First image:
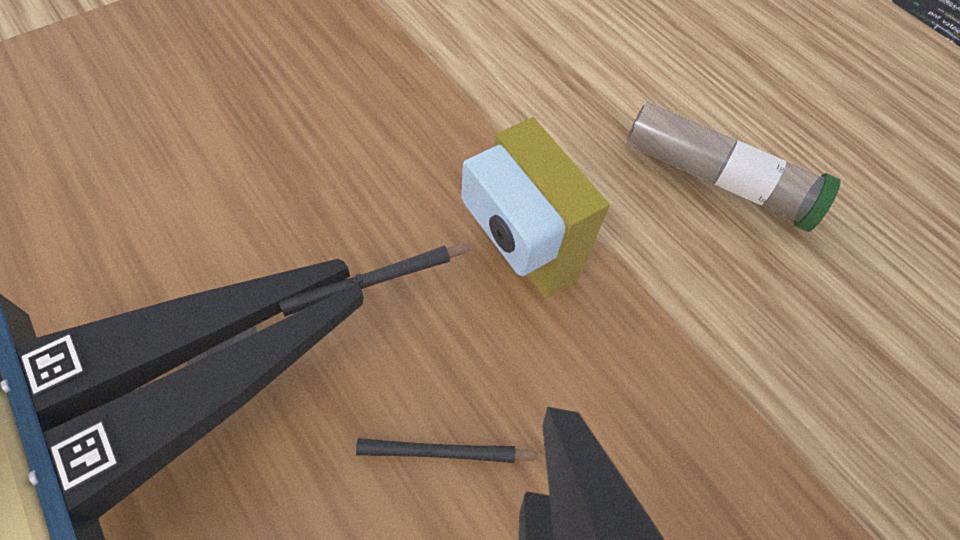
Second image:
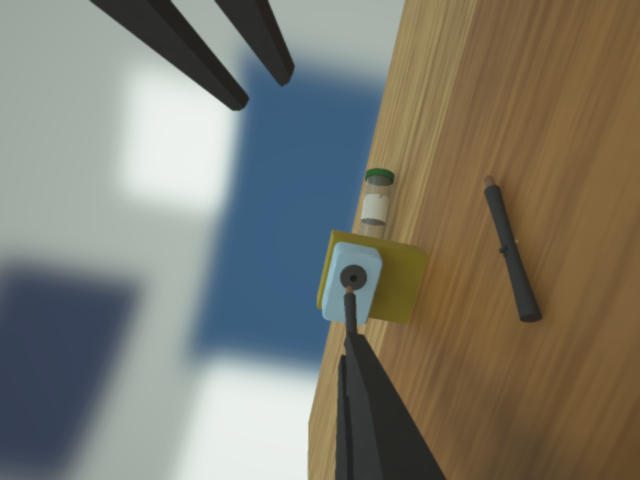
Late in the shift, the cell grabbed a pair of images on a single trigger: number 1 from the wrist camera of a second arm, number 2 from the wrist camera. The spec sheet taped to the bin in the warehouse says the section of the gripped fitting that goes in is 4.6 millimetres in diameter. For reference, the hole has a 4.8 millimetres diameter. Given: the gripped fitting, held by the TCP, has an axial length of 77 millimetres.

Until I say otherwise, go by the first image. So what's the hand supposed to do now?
Swing the gripped fitting's tail end 9° down in the image and 3° towards the camera, pivoting on its tip. Shift the gripped fitting 1.9 mm down in the image and 4.0 mm away from the camera. Then guide it straight in.
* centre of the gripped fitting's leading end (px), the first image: [468, 246]
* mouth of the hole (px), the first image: [499, 235]
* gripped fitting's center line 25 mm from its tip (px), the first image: [411, 265]
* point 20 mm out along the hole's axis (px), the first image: [460, 256]
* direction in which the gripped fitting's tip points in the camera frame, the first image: [0.91, -0.31, 0.28]
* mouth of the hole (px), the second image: [353, 278]
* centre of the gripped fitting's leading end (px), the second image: [349, 287]
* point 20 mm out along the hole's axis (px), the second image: [357, 292]
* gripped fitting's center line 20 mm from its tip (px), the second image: [350, 308]
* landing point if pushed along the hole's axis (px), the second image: [346, 277]
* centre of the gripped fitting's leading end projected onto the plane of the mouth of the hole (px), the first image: [500, 229]
